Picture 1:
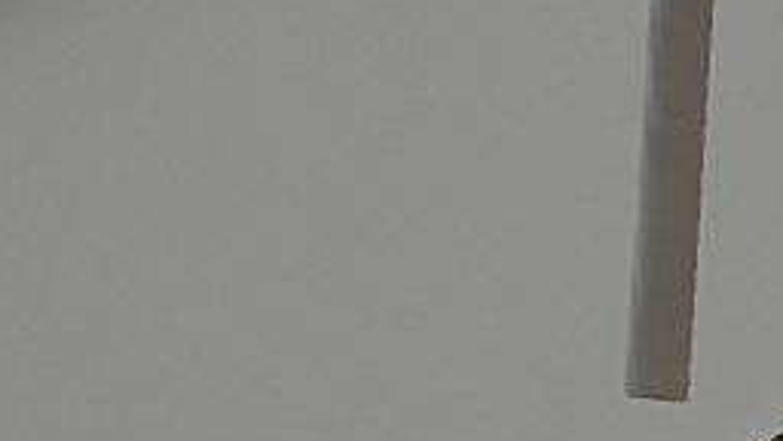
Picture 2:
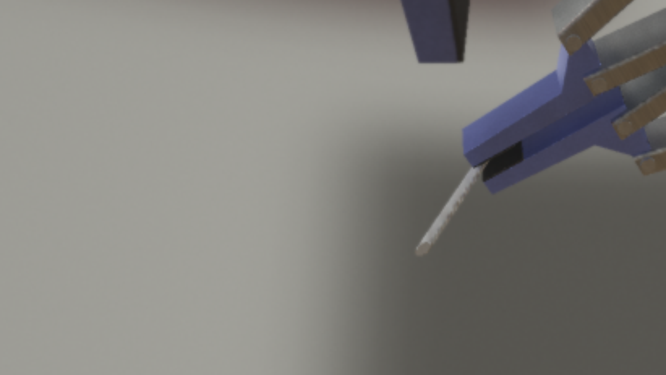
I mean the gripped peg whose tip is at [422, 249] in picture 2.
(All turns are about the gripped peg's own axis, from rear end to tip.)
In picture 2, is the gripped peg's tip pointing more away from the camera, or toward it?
Toward
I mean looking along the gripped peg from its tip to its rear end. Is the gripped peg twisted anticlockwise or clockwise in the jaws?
Anticlockwise
